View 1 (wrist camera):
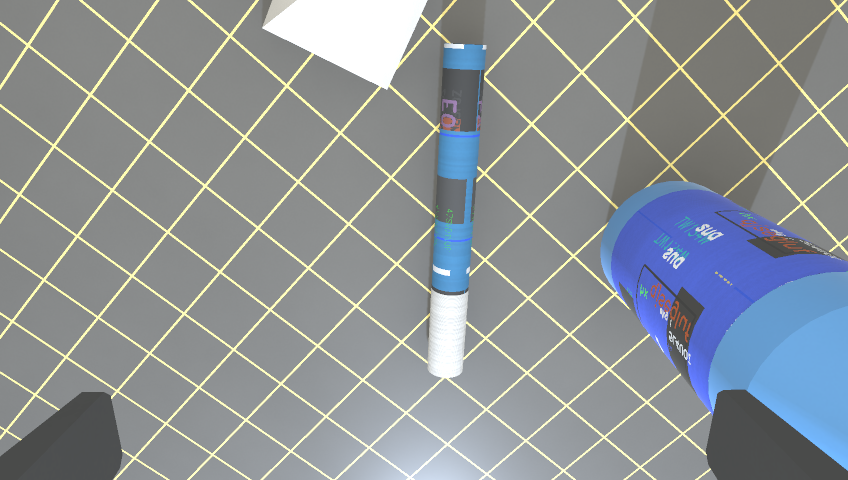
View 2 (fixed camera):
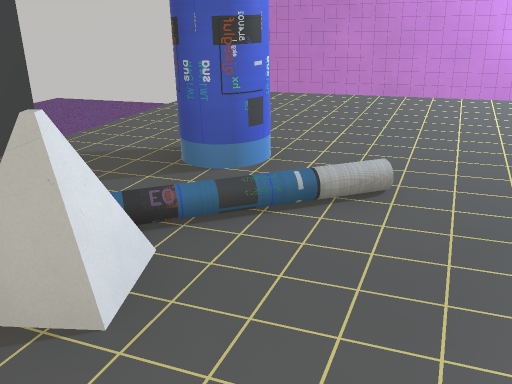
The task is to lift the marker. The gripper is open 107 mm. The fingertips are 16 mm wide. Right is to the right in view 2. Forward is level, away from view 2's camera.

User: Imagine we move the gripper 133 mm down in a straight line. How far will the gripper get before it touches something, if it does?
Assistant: All the way
